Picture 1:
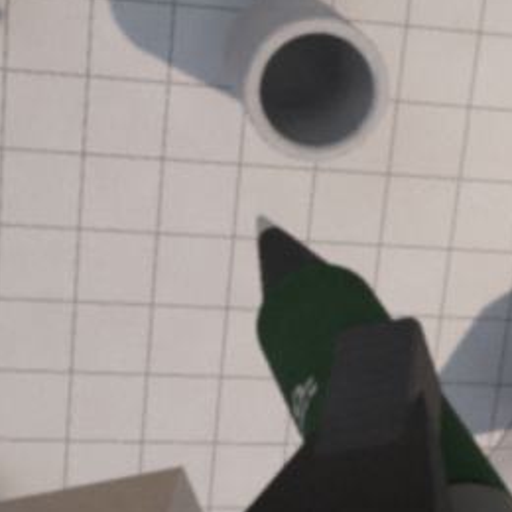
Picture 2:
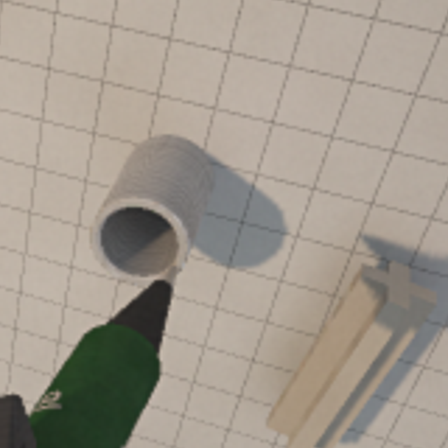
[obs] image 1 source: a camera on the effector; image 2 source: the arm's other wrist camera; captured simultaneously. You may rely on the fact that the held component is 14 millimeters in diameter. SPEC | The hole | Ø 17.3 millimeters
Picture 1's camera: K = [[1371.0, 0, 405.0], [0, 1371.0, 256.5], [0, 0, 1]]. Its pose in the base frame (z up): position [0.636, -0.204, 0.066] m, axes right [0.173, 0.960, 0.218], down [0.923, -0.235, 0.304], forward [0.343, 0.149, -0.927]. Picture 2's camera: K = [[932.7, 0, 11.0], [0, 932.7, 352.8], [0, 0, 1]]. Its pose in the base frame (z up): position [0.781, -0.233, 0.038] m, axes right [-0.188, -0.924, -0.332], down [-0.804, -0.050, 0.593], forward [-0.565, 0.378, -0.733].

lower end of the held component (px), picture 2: (173, 269)
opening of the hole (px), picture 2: (138, 244)
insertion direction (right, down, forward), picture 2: [0.33, -0.59, 0.73]
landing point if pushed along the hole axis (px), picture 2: (199, 204)

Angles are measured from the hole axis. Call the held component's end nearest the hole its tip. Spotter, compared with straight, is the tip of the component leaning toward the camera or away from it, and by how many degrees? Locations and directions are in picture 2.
Away from the camera, 3°

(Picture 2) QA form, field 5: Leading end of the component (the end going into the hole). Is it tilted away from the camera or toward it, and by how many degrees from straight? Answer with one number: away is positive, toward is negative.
3°
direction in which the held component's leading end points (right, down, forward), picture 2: [0.40, -0.52, 0.76]
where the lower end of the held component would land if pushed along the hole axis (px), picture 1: (240, 172)
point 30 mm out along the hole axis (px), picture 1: (355, 136)
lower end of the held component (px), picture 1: (260, 219)
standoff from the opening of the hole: 25.1 mm

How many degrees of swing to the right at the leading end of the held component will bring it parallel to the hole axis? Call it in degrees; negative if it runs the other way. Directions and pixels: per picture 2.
-5
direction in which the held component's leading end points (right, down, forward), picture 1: [-0.29, -0.37, 0.88]

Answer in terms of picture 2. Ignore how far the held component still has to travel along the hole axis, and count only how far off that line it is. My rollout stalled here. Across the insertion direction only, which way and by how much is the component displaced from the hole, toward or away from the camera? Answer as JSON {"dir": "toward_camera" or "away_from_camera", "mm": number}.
{"dir": "toward_camera", "mm": 14.4}

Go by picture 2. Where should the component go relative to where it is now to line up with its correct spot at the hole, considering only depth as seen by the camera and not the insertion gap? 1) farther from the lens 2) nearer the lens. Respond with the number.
1
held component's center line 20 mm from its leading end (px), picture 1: (293, 277)
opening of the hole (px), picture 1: (317, 91)

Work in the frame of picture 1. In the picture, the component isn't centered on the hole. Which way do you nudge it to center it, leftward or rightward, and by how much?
Rightward, 11.9 mm

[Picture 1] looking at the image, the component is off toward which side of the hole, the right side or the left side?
the left side
